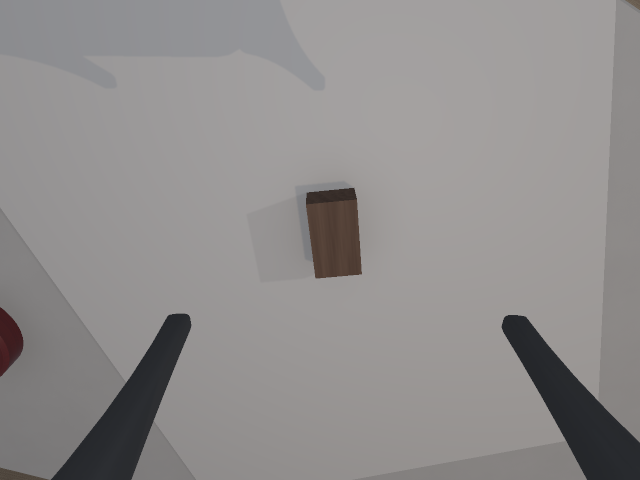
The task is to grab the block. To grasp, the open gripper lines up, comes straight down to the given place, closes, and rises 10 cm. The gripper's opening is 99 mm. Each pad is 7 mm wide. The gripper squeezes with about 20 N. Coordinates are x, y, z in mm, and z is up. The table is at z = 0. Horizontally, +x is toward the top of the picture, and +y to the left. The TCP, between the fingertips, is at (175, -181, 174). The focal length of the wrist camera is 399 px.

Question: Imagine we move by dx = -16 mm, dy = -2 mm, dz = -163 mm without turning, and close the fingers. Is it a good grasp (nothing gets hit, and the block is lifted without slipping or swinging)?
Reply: No

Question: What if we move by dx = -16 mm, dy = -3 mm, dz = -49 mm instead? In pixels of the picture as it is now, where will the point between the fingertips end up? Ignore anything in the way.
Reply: (346, 278)

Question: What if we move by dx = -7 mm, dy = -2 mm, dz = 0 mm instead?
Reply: (353, 338)

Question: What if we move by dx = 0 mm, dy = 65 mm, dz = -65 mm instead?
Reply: (196, 231)
